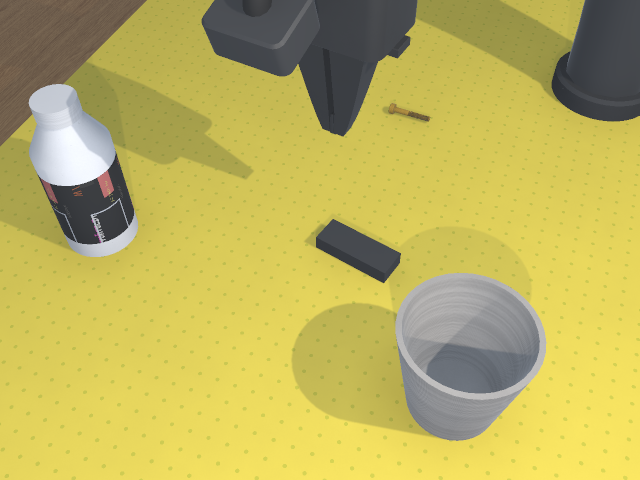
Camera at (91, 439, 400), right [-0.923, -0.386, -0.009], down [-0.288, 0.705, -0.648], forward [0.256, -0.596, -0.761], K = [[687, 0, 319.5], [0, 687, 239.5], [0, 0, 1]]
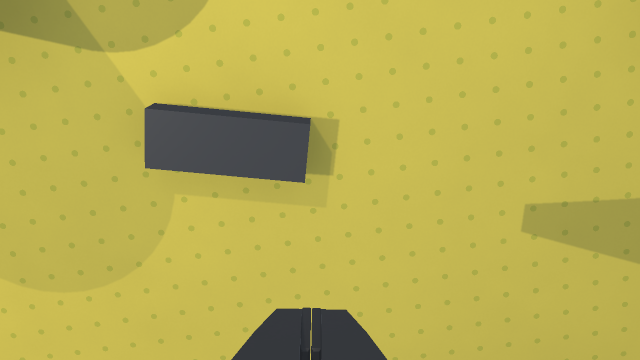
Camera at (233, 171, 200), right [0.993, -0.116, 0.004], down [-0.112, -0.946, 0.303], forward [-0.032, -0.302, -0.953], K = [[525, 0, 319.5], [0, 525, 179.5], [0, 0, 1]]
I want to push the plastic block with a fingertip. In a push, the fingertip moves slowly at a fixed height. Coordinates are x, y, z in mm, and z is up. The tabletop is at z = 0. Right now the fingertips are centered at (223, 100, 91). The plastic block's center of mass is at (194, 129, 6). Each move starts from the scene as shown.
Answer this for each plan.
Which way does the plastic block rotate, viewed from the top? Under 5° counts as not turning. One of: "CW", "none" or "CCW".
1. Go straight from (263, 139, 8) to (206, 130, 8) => none
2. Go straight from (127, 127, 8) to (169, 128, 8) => none
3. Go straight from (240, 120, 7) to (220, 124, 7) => none
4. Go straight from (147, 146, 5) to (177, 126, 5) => CCW
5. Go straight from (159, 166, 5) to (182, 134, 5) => CCW
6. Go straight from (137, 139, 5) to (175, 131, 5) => none
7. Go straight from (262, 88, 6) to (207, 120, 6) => none
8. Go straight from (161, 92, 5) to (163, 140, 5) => CW
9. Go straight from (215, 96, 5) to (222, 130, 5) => CCW
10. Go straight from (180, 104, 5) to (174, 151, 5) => CW
